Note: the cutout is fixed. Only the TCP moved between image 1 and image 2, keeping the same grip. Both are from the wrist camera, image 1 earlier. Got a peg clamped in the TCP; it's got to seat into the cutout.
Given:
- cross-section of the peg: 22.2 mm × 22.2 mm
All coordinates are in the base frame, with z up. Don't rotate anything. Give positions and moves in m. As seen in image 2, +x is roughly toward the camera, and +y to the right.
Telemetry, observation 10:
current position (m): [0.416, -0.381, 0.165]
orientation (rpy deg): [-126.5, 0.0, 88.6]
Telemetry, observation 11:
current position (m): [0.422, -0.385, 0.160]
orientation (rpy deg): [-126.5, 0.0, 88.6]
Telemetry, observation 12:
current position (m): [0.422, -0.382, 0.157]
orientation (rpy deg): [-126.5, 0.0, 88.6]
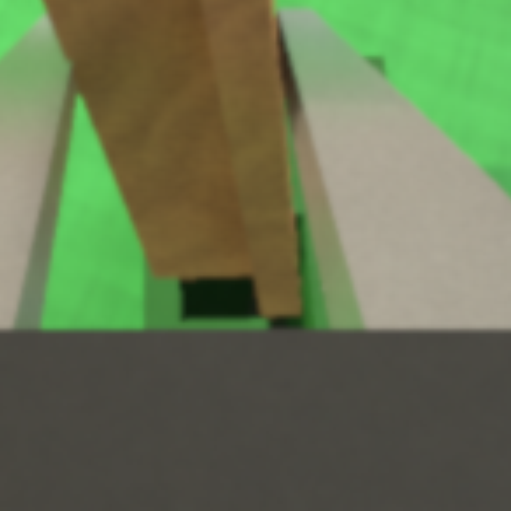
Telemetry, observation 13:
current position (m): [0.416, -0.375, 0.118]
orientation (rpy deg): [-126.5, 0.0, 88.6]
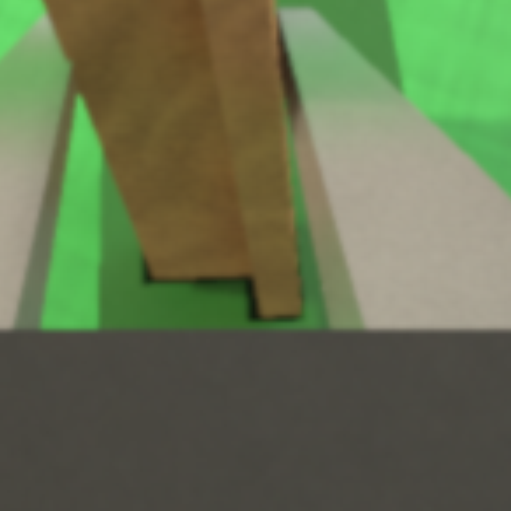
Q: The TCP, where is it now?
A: [0.416, -0.375, 0.118]
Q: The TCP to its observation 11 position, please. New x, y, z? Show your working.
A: Now at [0.416, -0.375, 0.118]
Move by [0.006, -0.010, 0.042]
x: 0.416 + 0.006 = 0.422
y: -0.375 - 0.010 = -0.385
z: 0.118 + 0.042 = 0.160
So: [0.422, -0.385, 0.160]
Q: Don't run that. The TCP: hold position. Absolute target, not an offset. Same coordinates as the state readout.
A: [0.416, -0.375, 0.118]
